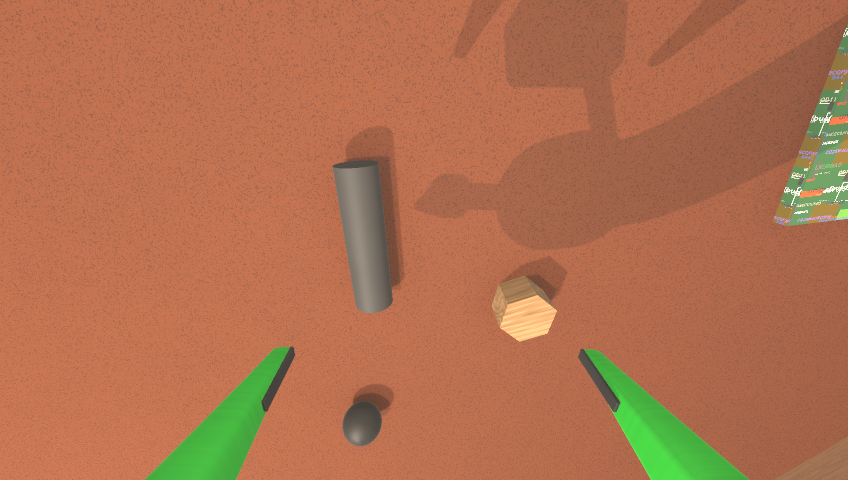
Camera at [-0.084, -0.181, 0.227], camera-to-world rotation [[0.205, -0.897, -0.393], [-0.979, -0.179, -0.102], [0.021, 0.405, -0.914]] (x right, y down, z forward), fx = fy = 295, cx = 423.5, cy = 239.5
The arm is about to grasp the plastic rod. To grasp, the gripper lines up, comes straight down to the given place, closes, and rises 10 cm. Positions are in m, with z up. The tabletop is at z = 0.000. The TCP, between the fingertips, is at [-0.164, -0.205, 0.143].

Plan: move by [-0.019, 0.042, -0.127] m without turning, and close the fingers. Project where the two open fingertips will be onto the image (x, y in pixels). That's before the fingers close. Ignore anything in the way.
[299, 238] and [437, 241]

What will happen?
It's held firmly, and lifts cleanly.
